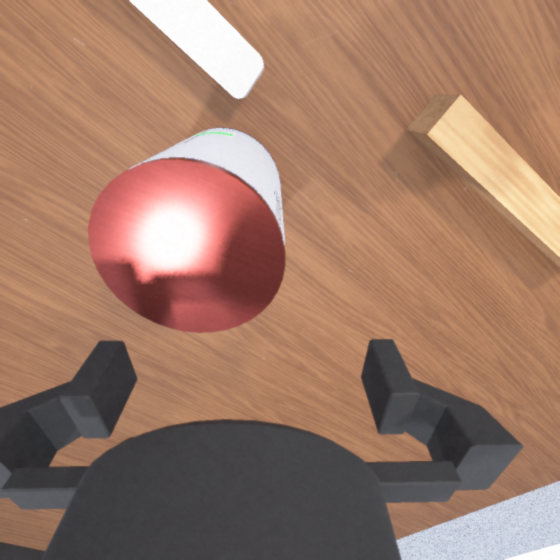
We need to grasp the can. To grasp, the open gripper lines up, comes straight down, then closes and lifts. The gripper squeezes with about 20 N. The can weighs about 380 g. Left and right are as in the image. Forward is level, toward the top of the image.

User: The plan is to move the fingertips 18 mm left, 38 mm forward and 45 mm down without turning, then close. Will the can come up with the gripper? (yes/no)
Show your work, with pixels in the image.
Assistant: Open fingertips: [110, 231] and [314, 232]
Their height above the table: 80 mm
Way in: clear.
The fingers overlap it by 30 mm from their tips.
Width at the pads: 74 mm
Once gripped, the pads press on it head-on.
Weight: about 380 g
Center of mass: [214, 212], 0 mm horizontally from the middle of where it's gripped
The pads can hold that.
Answer: yes

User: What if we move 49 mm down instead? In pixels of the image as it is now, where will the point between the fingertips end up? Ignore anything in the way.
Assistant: [255, 292]

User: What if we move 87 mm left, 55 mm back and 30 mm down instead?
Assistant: [111, 388]
